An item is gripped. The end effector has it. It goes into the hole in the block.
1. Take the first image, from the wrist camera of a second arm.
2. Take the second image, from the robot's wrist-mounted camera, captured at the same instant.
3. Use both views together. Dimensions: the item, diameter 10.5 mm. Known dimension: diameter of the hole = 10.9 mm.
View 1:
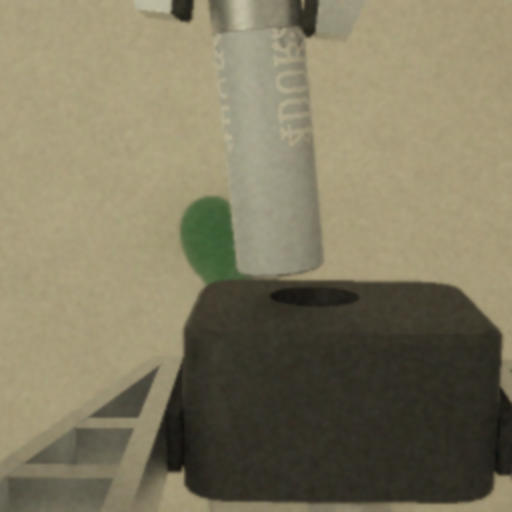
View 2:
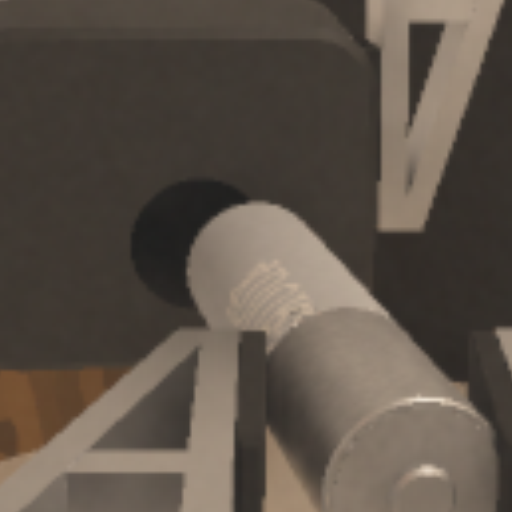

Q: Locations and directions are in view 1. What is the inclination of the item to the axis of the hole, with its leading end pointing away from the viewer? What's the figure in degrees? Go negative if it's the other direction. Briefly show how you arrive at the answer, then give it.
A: Leading end at [281, 267]
30 mm back along its center line: [255, 9]
If it were straight, that would be at [285, 8]
The difference has a component of 0.9 px toward the viewer
At about 1.04 px/mm, that's 0.9 / 1.04 = 0.9 mm
Its rear end leans asin(0.9 / 30) = 2° that way, so its leading end points away from the viewer
Answer: 2
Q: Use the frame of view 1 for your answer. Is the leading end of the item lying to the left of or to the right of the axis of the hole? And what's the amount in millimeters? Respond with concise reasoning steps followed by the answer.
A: Leading end at [281, 267], hole at [314, 296]
Gap along the axis ≈ 3.2 mm
Pushed straight in, it lands at [281, 294]
Its miss has a component of 33.3 px to the left
Scale that way ≈ 8.34 px/mm
Offset = 33.3 / 8.34 = 4.0 mm
Answer: Left, 4.0 mm
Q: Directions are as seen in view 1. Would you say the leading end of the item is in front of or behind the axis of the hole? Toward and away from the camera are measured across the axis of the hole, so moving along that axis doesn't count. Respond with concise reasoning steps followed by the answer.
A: View 1: leading end at [281, 267], hole at [314, 296]
View 2: leading end at [253, 266], hole at [199, 244]
Let g be the gap along the axis, d the offset away from view 1's camera, and s the offset to the right in view 1
s ≈ -4.0 mm
In view 1 it looks 3.3 mm out along the axis: 0.98 g + 0.22 d = 3.3
In view 2 it looks 2.6 mm out along the axis: 0.3 g + 0.93 d - 0.2 s = 2.6
Solving: g = 3.2 mm, d = 0.9 mm
Answer: Behind
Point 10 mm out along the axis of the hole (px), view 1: [316, 213]
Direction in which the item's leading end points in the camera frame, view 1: [0.09, 0.98, 0.20]
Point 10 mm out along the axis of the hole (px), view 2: [207, 283]
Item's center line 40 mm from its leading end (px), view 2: [397, 463]
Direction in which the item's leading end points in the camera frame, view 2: [-0.26, -0.19, 0.95]
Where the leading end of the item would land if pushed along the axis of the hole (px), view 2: [249, 254]
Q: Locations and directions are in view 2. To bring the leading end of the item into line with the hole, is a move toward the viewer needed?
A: Yes
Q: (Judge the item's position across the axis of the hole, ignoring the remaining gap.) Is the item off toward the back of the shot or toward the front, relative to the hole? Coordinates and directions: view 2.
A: Toward the back
